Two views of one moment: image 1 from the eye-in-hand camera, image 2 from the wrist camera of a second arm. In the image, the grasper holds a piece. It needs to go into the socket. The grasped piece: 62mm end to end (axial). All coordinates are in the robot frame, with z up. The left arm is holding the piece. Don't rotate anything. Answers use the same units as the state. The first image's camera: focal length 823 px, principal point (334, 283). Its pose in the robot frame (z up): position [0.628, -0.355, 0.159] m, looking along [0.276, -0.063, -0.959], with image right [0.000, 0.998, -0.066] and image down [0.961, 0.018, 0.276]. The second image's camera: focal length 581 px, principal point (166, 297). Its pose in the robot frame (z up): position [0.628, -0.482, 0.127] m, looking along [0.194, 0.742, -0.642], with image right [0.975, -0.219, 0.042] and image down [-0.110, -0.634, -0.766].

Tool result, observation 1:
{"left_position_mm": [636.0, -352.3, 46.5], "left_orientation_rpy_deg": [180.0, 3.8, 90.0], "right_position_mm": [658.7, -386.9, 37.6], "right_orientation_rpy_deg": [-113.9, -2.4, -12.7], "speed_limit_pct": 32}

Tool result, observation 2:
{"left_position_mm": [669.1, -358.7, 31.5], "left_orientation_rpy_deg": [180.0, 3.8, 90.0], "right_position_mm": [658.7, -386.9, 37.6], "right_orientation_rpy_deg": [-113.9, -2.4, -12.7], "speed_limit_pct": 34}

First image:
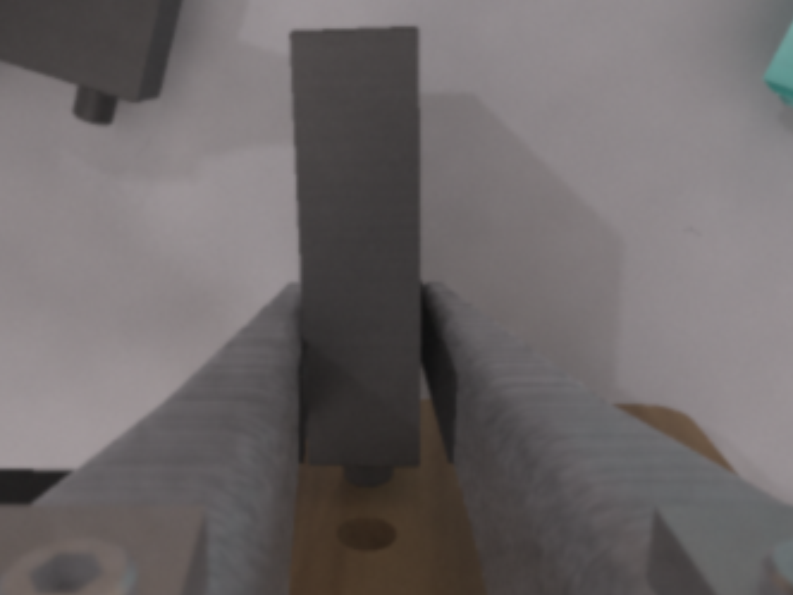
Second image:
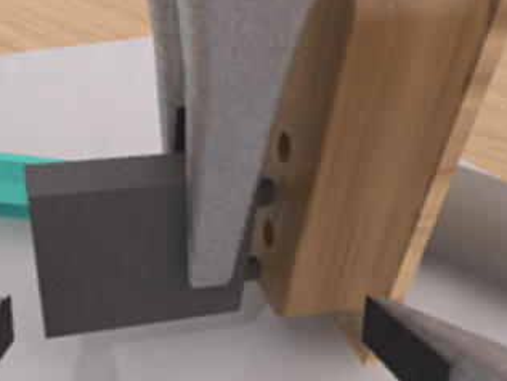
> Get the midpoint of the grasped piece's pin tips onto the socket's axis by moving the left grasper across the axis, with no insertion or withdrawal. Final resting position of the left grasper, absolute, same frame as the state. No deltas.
[669.1, -358.8, 43.5]
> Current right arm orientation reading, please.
[-113.9, -2.4, -12.7]
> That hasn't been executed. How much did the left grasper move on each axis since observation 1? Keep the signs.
[33.1, -6.4, -15.0]
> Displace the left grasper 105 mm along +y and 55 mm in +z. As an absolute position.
[669.1, -253.7, 86.5]
